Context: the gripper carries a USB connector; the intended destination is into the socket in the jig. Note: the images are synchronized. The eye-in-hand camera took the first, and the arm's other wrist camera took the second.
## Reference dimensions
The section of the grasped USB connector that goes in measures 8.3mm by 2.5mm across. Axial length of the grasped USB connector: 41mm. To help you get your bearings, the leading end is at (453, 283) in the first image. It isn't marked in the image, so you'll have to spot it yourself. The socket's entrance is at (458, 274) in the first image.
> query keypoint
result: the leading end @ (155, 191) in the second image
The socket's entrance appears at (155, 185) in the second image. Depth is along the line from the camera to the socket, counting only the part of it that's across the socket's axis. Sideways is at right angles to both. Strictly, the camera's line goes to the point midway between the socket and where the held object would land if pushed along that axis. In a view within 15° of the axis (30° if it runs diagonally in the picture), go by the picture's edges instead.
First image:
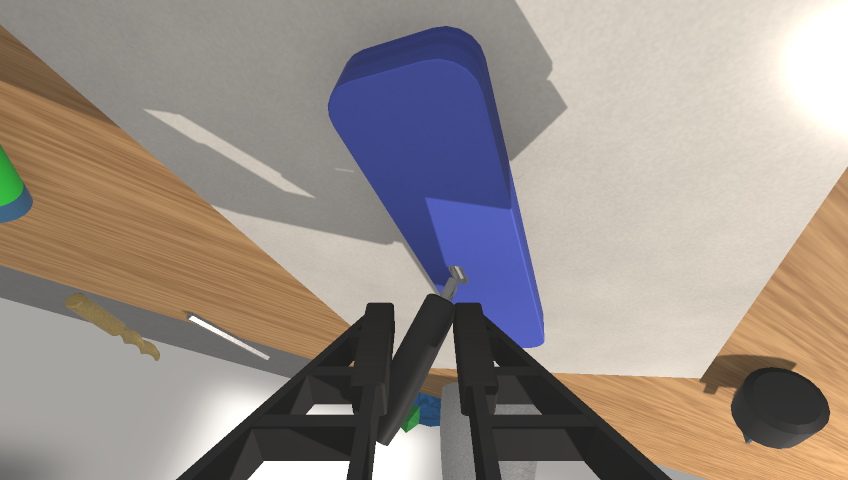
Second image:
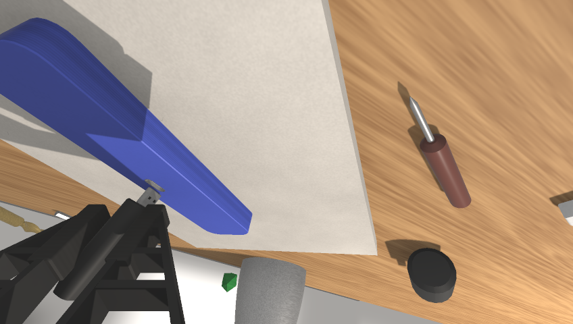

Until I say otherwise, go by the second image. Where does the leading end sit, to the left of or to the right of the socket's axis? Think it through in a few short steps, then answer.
Leading end at (155, 191), socket at (155, 185)
Gap along the axis ≈ 0.8 mm
Pushed straight in, it lands at (156, 189)
Its miss has a component of 2.9 px to the right
Scale that way ≈ 2.76 px/mm
Offset = 2.9 / 2.76 = 1.1 mm
Answer: right

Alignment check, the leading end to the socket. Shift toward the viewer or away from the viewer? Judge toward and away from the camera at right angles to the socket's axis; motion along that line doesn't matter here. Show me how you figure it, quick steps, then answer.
The second image: leading end at (155, 191), socket at (155, 185)
The first image: leading end at (453, 283), socket at (458, 274)
Let g be the gap along the axis, d the offset away from the second image's camera, and s the offset to the right in the second image
s ≈ 1.1 mm
In the second image it looks 2.1 mm out along the axis: 0.93 g + 0.37 d = 2.1
In the first image it looks -1.2 mm across the axis (right is positive): -0.58 d + 0.82 s = -1.2
Solving: g = 0.8 mm, d = 3.6 mm
Answer: toward

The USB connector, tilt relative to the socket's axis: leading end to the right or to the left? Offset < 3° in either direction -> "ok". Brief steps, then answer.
Leading end at (155, 191)
30 mm back along its center line: (96, 262)
If it were straight, that would be at (114, 270)
The difference has a component of 20.9 px to the left
At about 3.32 px/mm, that's 20.9 / 3.32 = 6.3 mm
Its back end leans asin(6.3 / 30) = 12° that way, so its leading end points to the right
Answer: right

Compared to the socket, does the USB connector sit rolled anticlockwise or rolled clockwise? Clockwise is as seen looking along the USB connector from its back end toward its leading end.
clockwise

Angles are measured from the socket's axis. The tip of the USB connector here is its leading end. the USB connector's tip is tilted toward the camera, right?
yes

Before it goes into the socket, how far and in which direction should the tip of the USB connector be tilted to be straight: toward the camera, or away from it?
16° away from the camera
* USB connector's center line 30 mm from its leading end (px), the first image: (399, 389)
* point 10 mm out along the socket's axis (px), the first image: (455, 309)
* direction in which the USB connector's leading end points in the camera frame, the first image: [0.46, -0.78, 0.42]
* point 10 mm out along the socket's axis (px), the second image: (142, 209)
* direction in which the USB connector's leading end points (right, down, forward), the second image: [0.46, -0.78, 0.42]
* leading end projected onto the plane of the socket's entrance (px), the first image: (453, 281)

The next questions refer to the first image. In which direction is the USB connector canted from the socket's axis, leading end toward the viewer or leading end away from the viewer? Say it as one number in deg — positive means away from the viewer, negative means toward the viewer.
-6

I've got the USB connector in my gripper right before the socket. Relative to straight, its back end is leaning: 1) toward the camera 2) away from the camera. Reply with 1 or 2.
2
